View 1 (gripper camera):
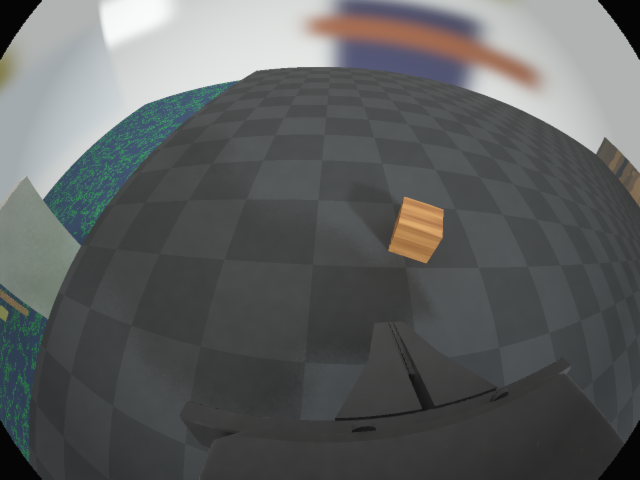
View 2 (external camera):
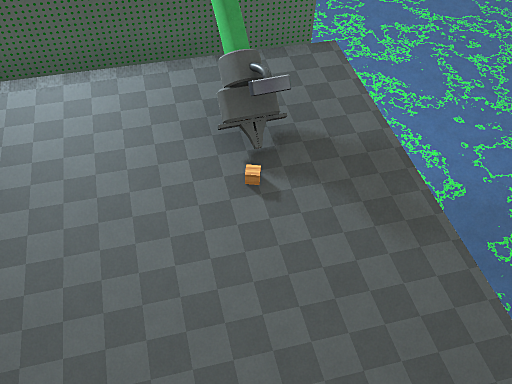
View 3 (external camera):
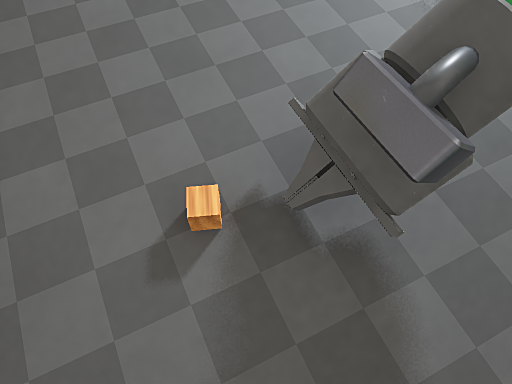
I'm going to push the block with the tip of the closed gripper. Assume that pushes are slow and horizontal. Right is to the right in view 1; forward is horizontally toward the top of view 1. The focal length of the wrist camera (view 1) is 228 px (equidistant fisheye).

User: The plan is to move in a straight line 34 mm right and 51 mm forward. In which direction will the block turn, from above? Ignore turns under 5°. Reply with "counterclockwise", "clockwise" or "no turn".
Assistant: counterclockwise

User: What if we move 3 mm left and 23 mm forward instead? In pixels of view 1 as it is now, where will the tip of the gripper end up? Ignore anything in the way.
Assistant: (372, 283)

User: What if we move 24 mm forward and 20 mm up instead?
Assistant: (389, 255)

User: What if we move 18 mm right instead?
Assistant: (425, 329)

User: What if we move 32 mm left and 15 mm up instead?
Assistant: (302, 325)
